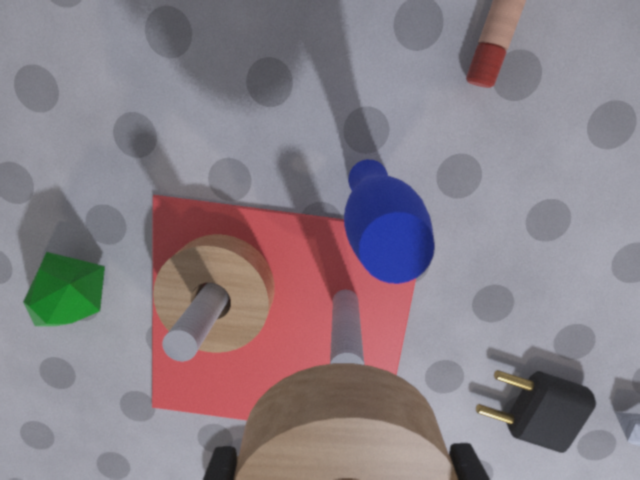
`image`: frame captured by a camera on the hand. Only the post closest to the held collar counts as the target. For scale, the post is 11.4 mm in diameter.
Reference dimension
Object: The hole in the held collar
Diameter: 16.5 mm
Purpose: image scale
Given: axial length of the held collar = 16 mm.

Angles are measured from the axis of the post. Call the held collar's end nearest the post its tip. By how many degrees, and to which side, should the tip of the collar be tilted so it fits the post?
3.1° to the right
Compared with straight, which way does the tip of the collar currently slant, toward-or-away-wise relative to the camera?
Toward the camera
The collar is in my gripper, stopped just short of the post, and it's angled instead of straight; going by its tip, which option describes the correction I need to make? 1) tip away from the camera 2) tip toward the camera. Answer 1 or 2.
1
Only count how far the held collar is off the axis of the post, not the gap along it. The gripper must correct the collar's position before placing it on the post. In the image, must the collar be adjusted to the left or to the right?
To the right
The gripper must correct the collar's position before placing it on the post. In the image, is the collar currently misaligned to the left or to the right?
To the left
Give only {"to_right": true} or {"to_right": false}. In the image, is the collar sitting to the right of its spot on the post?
{"to_right": false}
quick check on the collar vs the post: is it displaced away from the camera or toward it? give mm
toward the camera, 3.1 mm
